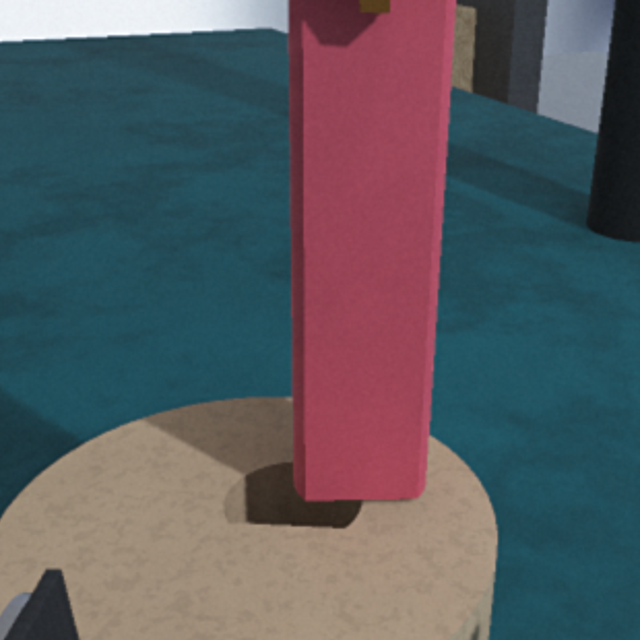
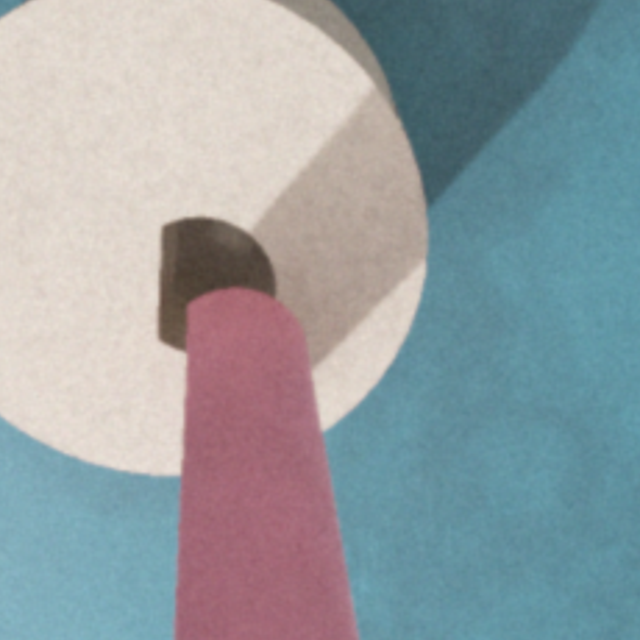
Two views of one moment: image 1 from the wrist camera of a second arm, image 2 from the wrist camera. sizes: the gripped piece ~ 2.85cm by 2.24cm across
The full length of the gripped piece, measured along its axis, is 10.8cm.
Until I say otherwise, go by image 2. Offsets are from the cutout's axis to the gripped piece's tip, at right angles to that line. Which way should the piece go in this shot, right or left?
It should go left.
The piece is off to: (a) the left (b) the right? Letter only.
b
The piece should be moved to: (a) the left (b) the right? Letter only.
a
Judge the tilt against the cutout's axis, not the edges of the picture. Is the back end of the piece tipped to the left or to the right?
right
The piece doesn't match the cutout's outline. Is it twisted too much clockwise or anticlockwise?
anticlockwise
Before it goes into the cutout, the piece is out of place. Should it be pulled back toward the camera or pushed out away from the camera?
Pulled back
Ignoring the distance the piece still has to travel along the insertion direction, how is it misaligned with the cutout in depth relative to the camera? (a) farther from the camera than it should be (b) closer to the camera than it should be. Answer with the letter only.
a
